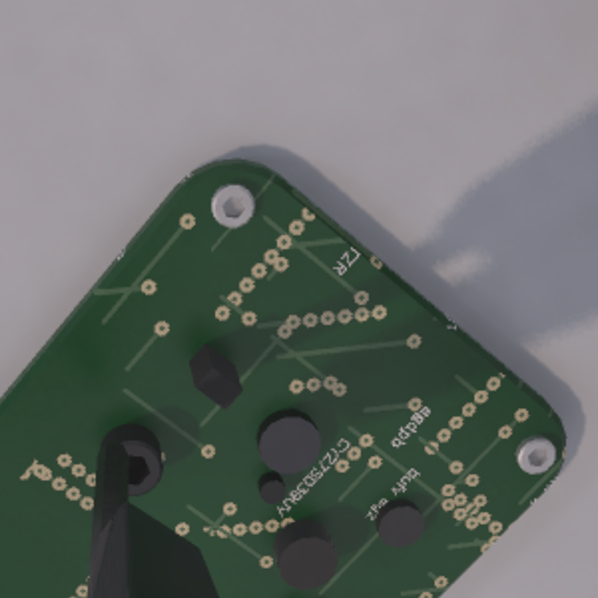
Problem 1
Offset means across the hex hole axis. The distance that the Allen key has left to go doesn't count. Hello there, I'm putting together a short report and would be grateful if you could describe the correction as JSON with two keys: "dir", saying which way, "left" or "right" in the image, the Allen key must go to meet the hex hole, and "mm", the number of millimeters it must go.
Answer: {"dir": "right", "mm": 1.9}

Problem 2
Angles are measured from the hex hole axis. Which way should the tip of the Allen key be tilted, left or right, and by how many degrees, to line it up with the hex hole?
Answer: Left, 3 degrees

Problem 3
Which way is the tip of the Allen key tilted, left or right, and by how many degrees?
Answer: Right, 3 degrees

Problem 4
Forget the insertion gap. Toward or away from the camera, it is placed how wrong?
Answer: Too much toward the camera
